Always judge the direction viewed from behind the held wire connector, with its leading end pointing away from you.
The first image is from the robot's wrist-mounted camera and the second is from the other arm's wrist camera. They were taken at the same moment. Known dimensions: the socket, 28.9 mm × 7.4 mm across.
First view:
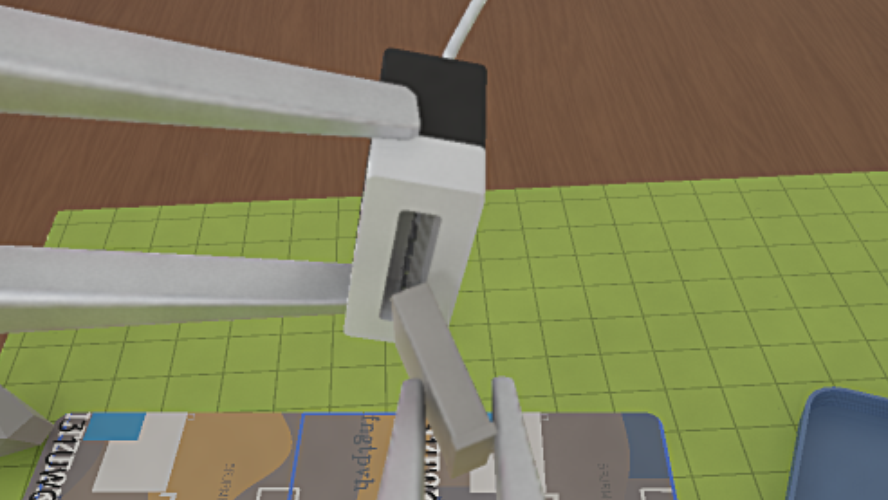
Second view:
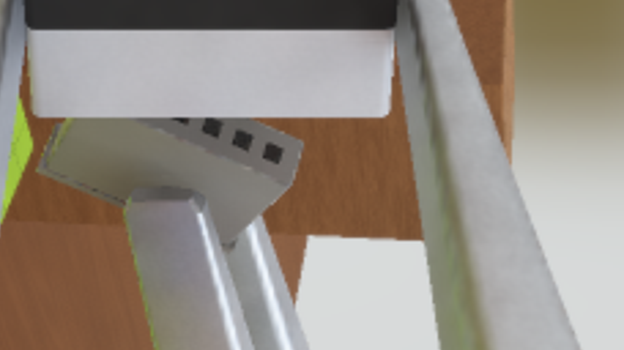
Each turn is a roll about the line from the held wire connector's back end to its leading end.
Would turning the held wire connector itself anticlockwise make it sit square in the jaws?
yes
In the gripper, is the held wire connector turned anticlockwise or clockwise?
clockwise
